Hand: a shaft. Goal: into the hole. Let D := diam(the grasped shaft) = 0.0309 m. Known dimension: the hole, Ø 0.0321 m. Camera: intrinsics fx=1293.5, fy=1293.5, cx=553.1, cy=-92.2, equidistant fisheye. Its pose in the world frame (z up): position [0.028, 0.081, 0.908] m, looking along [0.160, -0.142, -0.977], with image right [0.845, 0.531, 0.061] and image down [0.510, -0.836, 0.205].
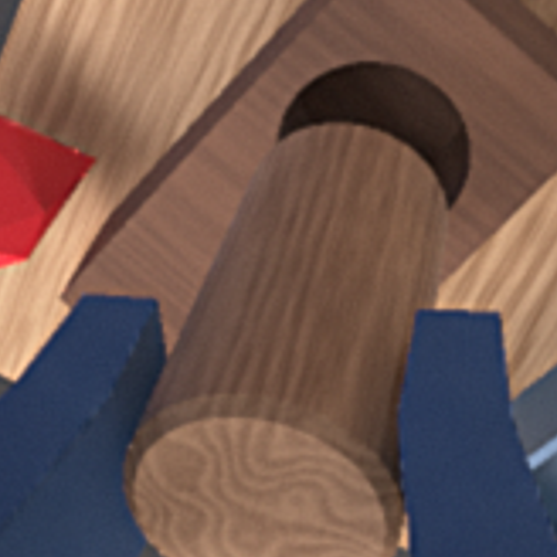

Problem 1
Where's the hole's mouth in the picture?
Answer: (373, 153)
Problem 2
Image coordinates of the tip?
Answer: (348, 210)
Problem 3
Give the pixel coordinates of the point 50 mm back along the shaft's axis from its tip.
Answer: (290, 405)
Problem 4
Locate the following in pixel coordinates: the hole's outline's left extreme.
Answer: (277, 134)
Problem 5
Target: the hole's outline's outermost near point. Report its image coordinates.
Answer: (391, 63)
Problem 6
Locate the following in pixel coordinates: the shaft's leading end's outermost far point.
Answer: (335, 283)
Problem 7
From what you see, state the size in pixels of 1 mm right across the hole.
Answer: 6.1
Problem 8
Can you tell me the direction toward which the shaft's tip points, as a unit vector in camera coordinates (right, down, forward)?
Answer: [0.00, -0.26, 0.97]
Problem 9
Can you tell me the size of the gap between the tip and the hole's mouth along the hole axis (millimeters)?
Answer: 15.7 mm
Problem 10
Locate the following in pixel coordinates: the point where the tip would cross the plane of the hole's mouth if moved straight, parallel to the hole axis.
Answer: (356, 169)
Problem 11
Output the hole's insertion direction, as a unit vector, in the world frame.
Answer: [0.00, 0.00, -1.00]
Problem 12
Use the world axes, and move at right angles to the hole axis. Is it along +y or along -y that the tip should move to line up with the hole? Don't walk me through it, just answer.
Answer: +y
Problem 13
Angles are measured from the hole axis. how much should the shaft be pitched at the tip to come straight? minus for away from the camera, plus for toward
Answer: -4°
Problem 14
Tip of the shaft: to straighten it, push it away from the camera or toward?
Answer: Away
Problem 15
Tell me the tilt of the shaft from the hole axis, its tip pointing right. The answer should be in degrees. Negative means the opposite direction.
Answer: 3
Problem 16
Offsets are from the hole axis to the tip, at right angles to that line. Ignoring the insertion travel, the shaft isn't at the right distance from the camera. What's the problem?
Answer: It's too far from the camera.
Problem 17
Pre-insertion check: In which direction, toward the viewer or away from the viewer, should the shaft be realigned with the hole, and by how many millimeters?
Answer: Toward the viewer, 3.4 mm
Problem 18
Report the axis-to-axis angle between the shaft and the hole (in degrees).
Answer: 5 degrees
